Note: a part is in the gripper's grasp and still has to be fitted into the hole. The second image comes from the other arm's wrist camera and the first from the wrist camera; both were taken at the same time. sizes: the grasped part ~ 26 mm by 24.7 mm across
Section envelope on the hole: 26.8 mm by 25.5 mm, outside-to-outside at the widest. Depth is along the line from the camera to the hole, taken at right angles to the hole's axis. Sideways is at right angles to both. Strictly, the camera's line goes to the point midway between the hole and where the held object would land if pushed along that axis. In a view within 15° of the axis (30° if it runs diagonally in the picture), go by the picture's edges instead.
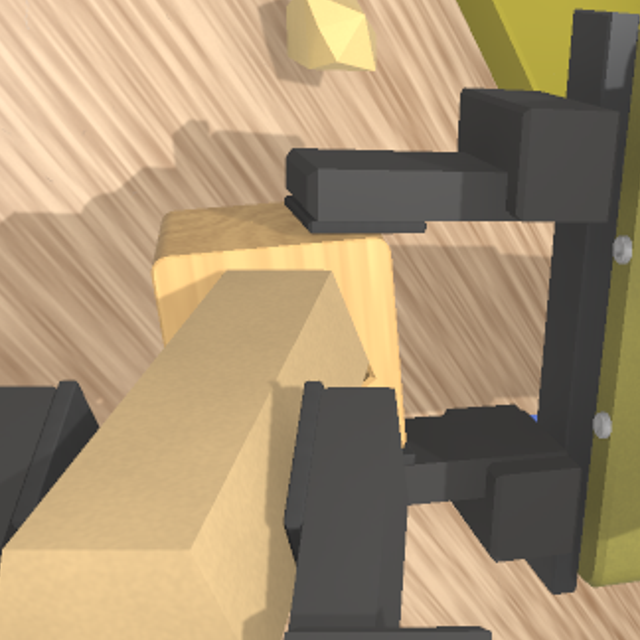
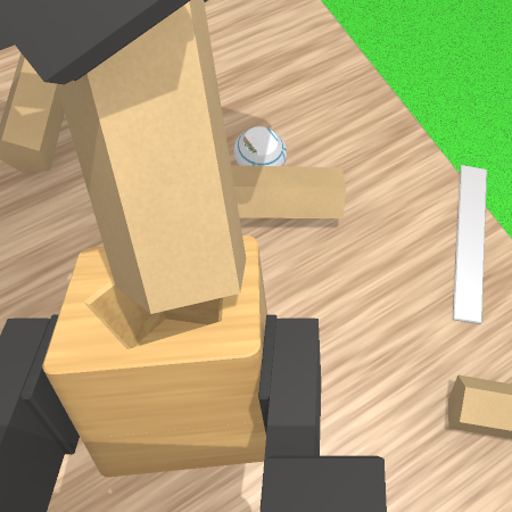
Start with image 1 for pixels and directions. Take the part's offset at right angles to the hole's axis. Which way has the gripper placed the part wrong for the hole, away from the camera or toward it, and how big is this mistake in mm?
Toward the camera, 6 mm.

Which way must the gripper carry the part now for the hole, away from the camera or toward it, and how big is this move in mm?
Away from the camera, 6 mm.

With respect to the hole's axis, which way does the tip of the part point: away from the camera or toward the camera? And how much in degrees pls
Toward, 1.0°

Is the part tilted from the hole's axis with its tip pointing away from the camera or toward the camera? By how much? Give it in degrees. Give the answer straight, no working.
Toward, 1.0°

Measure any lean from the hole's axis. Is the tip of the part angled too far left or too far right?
Too far right

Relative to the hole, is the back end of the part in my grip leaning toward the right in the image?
No

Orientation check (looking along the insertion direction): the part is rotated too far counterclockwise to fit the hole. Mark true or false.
False

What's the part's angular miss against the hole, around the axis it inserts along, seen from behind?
1.9 degrees clockwise
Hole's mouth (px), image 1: [286, 362]
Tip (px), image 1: [285, 336]
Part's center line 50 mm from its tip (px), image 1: [201, 494]
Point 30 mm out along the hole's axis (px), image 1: [300, 436]
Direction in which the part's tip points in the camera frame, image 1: [-0.01, -0.44, 0.90]
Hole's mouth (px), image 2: [161, 295]
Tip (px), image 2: [186, 280]
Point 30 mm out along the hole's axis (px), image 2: [119, 155]
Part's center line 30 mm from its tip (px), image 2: [150, 118]
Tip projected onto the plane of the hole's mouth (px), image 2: [190, 294]
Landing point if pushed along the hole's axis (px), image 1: [284, 330]
